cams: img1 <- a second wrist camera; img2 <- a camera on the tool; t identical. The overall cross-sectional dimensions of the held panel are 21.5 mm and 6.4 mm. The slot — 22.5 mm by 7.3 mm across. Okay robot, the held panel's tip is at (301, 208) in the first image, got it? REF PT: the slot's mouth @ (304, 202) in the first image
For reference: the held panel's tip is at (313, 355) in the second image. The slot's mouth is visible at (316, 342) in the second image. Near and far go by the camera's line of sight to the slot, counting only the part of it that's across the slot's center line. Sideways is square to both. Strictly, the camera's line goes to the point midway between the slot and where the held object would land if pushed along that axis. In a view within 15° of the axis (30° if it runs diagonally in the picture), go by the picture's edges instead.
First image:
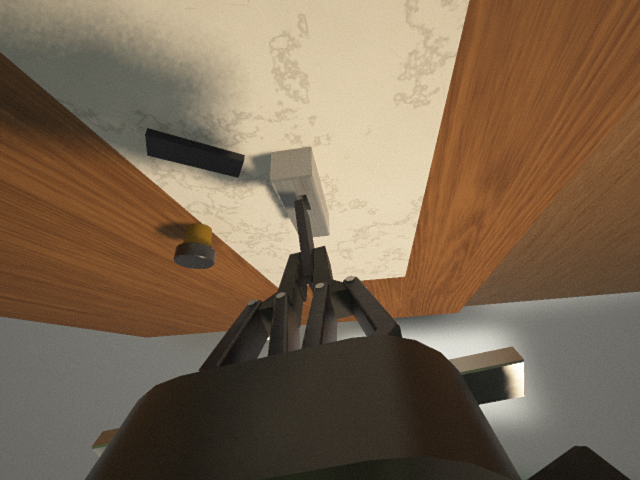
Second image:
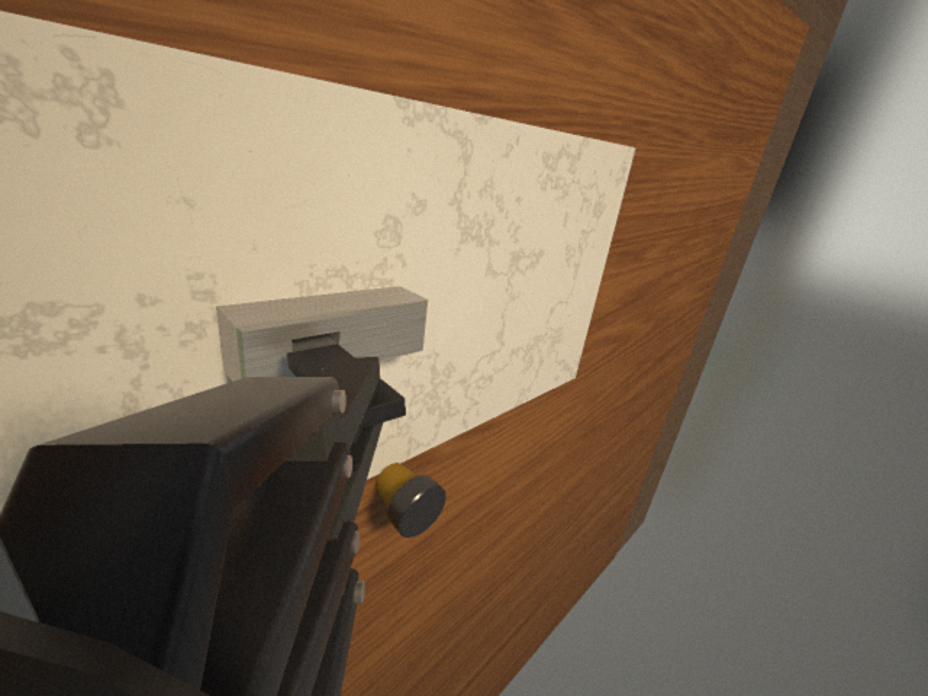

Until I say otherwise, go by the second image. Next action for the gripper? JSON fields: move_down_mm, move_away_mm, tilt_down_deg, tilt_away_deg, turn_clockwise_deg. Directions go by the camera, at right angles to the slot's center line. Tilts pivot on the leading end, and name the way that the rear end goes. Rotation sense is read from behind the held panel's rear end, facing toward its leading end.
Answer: {"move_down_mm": -5.0, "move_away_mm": 3.1, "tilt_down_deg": -1, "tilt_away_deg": 12, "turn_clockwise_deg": 3}
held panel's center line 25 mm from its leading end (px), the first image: (305, 234)
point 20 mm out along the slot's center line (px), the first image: (304, 224)
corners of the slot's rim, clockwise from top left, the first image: (296, 195), (306, 194), (311, 209), (303, 210)
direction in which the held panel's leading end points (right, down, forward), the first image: [-0.15, -0.80, 0.59]
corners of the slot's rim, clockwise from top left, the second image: (291, 339), (339, 331), (339, 345), (292, 354)
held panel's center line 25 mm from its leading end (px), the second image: (332, 373)
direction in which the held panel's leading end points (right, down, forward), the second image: [-0.57, -0.27, 0.78]
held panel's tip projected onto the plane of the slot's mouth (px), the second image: (304, 347)
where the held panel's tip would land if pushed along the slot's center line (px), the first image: (301, 199)
